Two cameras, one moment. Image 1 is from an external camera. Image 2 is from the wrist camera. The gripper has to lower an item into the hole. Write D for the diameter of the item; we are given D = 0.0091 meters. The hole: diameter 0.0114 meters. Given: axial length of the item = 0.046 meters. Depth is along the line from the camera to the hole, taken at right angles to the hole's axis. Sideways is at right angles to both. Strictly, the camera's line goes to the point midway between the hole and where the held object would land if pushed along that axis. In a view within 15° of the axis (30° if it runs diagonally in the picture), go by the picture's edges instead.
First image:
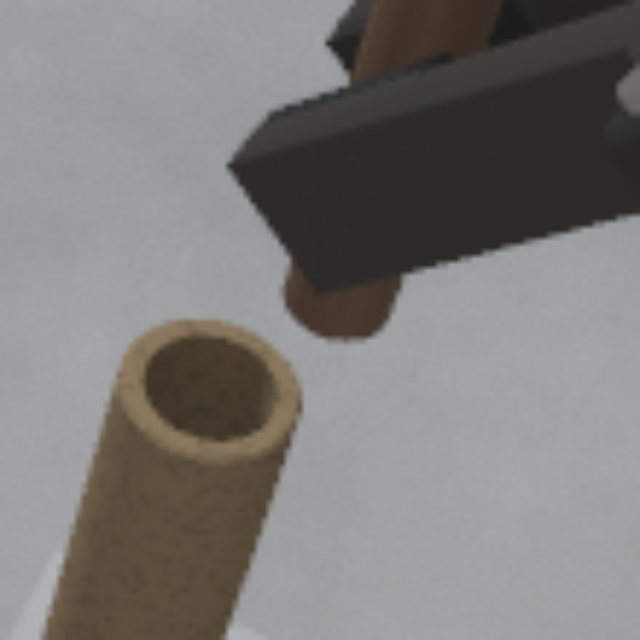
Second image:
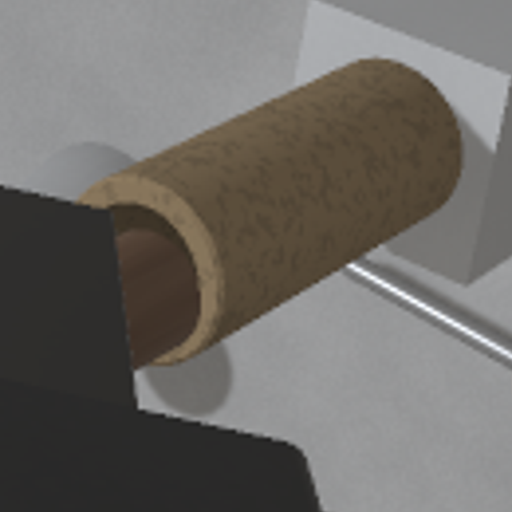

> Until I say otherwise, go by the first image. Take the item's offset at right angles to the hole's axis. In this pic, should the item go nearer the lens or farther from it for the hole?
Nearer
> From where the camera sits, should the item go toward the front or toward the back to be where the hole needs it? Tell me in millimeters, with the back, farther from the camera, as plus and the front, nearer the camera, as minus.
-4.2 mm
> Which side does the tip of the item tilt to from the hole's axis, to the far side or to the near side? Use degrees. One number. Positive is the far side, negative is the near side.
0
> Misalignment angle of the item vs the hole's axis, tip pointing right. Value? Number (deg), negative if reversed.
0
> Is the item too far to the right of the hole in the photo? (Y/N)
Y
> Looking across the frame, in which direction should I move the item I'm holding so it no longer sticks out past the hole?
To the left.
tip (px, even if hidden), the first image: [333, 309]
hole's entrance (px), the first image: [210, 387]
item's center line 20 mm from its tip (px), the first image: [389, 146]
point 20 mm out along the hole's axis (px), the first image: [259, 230]
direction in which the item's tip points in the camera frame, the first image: [-0.09, 0.58, 0.81]
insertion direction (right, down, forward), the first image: [-0.08, 0.58, 0.81]
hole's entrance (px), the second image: [138, 272]
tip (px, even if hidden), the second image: [159, 284]
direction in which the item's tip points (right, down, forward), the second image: [0.61, -0.11, 0.79]
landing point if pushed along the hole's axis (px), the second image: [223, 249]
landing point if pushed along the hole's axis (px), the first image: [310, 378]
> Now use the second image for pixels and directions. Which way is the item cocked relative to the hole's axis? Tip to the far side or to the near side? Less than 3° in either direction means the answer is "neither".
neither
